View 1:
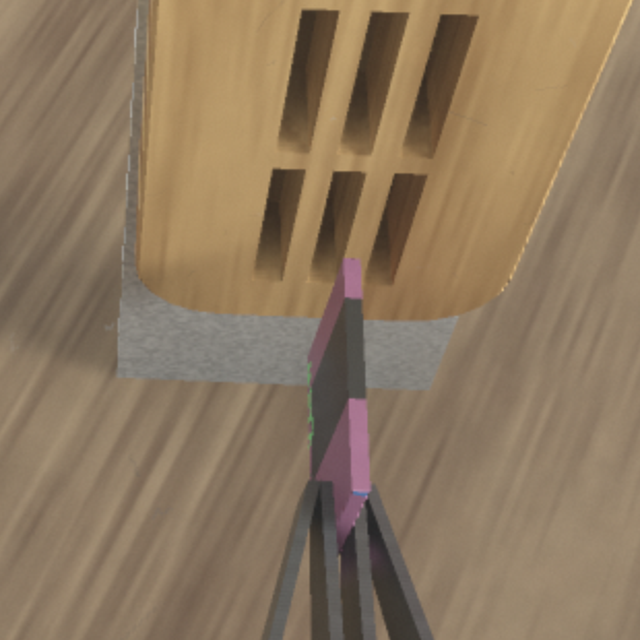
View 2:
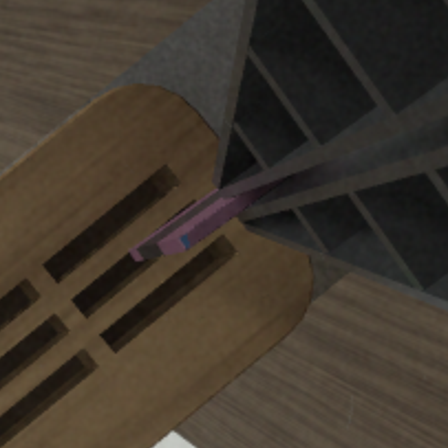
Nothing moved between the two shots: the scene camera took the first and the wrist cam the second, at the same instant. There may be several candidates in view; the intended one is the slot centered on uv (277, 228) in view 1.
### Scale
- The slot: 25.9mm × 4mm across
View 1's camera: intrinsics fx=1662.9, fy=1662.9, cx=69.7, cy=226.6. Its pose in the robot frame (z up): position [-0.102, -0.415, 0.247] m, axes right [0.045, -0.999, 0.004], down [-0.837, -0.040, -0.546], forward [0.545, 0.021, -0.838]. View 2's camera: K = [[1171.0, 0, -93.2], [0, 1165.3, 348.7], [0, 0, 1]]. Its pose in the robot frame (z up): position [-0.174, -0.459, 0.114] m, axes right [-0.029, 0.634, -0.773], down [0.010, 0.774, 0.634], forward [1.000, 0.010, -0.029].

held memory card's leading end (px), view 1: (332, 309)
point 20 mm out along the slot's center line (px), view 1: (281, 367)
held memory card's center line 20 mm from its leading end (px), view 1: (336, 446)
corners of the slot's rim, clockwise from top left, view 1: (272, 168), (306, 169), (282, 281), (251, 280)
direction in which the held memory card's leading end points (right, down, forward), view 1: [0.07, -0.81, 0.58]
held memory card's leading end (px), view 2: (194, 211)
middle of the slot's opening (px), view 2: (169, 293)
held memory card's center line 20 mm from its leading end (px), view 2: (231, 199)
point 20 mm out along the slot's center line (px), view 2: (204, 285)
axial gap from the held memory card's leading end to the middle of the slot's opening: 6 mm
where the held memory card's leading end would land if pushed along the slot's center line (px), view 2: (184, 216)
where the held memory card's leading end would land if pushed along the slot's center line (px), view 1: (330, 271)
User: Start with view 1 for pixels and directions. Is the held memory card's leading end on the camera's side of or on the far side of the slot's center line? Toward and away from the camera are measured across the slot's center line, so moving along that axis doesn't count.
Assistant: far side
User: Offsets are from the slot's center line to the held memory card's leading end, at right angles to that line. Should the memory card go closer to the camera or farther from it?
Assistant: Closer
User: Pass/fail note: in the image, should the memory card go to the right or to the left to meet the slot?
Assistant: To the left
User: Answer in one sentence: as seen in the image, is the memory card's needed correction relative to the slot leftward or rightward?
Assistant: Its needed correction is leftward.
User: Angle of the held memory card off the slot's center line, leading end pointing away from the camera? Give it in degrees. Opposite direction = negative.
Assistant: 3
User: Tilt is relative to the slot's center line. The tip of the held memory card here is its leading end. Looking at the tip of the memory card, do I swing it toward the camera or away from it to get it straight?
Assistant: Toward
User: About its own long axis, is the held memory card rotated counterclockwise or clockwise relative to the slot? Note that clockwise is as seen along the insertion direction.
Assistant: clockwise
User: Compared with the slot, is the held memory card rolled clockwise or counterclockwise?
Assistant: clockwise
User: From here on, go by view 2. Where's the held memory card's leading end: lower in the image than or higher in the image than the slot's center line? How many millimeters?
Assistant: 11 mm higher
